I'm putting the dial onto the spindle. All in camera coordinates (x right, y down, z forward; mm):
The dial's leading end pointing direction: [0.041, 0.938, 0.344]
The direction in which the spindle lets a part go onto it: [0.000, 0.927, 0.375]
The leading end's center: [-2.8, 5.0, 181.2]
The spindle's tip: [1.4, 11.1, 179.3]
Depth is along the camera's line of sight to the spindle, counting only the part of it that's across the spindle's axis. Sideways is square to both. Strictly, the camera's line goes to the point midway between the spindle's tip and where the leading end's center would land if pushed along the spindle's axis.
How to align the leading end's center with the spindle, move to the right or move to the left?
right
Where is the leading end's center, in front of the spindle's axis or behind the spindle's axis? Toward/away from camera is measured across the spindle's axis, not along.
behind
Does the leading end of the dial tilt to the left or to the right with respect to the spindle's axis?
right
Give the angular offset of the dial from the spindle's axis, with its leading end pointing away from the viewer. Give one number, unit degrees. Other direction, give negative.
-1.9
